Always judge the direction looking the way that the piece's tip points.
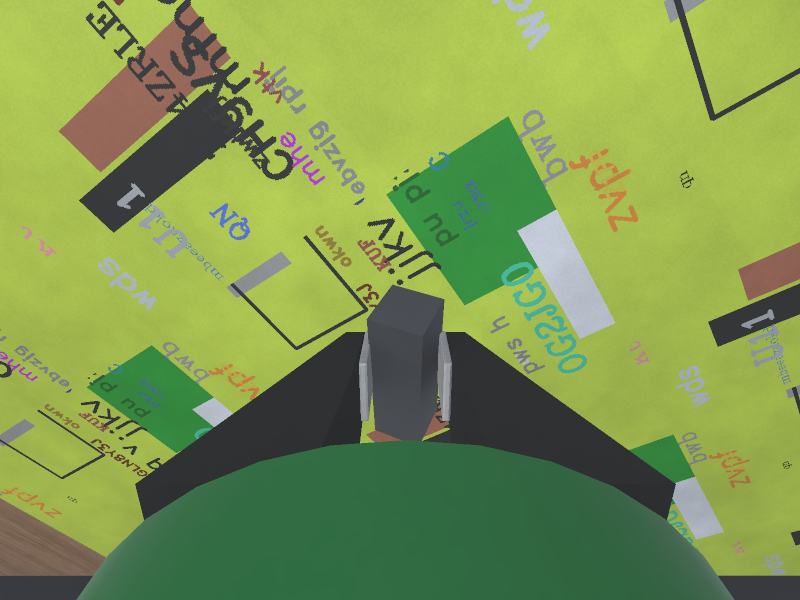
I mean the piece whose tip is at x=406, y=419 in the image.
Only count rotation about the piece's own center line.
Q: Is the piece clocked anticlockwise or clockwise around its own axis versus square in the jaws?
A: clockwise
